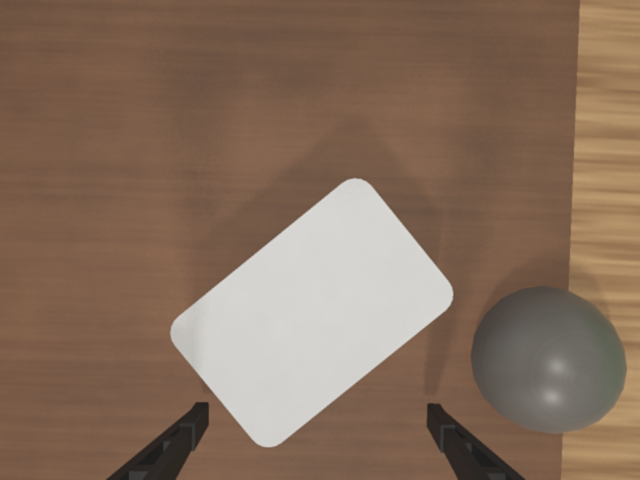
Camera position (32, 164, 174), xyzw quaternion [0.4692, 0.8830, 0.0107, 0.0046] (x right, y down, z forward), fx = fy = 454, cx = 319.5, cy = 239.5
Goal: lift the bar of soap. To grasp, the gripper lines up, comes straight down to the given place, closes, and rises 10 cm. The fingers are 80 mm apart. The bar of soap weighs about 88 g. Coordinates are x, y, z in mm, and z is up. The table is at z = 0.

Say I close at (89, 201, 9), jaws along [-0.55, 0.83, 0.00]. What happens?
A finger catches its edge, and pushes it aside.
